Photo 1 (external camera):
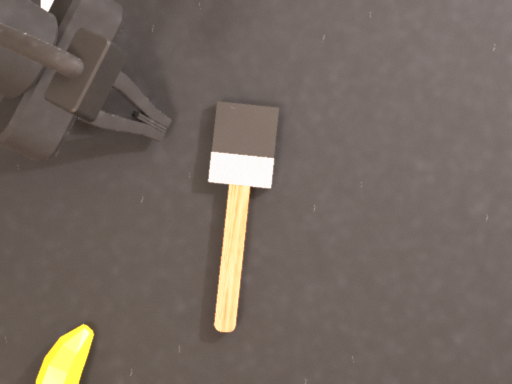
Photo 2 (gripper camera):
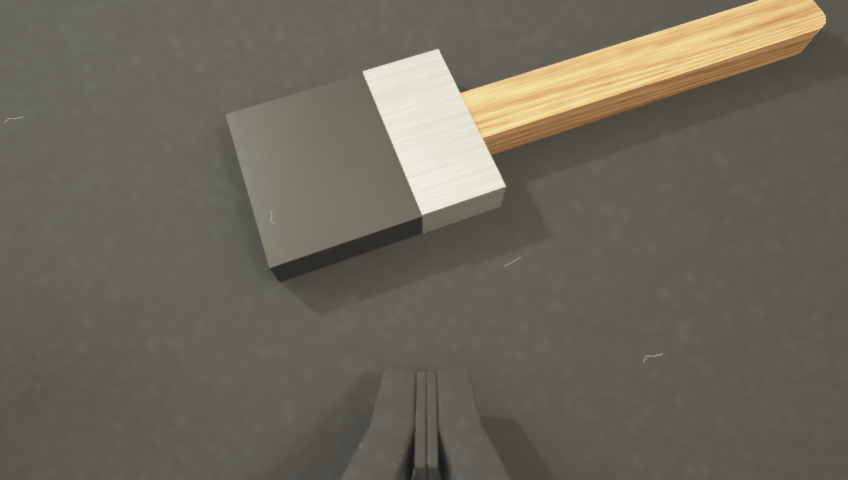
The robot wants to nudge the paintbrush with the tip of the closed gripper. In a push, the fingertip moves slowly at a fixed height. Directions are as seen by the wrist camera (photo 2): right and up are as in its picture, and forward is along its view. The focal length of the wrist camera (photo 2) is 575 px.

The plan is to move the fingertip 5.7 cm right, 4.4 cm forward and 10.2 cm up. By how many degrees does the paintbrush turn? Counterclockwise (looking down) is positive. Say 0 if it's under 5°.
12

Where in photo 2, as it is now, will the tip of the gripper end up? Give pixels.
[594, 54]
